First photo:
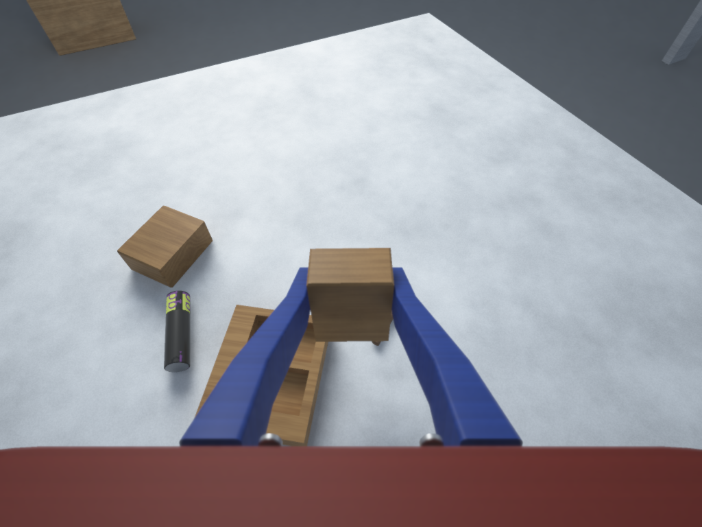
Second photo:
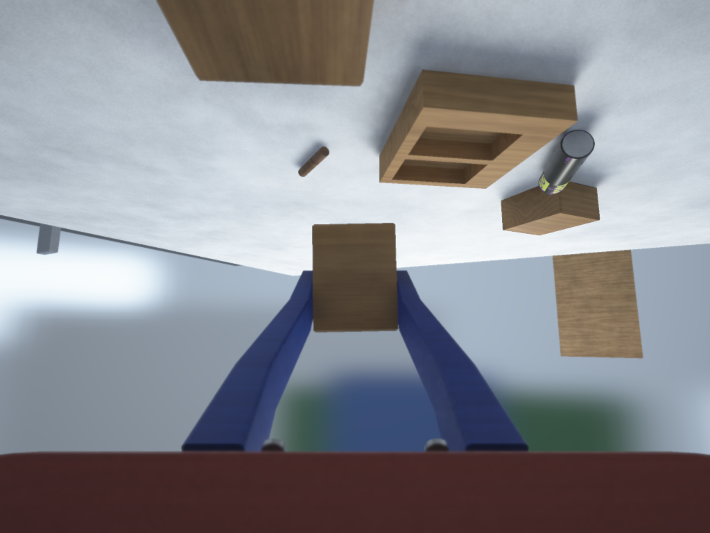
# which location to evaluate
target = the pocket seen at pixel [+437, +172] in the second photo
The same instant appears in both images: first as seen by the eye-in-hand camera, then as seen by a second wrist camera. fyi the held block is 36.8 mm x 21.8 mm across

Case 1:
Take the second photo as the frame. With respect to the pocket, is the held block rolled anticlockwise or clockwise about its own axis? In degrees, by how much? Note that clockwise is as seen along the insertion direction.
anticlockwise, 8.9 degrees
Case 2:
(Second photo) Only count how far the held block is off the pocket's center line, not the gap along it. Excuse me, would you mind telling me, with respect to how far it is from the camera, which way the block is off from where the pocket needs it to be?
Too near the camera
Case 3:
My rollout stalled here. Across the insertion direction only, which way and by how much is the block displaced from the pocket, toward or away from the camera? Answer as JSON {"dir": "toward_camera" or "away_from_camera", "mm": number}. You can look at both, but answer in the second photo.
{"dir": "toward_camera", "mm": 10.1}
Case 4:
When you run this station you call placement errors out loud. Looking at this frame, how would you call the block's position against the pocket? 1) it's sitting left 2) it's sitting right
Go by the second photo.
1
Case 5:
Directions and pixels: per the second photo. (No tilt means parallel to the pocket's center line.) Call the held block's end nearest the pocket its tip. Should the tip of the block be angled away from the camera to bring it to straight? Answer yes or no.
yes
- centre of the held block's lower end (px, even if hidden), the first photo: [352, 324]
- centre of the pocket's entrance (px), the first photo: [282, 338]
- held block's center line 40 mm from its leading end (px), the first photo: [350, 275]
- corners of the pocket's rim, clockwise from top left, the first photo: [256, 314], [319, 323], [311, 363], [243, 352]
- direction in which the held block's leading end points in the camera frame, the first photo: [0.02, 0.66, 0.75]
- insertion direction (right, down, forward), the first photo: [0.00, 0.58, 0.81]
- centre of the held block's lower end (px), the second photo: [353, 227]
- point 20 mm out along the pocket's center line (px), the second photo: [438, 211]
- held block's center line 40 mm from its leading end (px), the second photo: [355, 313]
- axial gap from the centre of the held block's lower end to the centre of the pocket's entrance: 29.3 mm
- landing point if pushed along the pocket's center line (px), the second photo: [353, 167]
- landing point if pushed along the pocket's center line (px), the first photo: [352, 346]
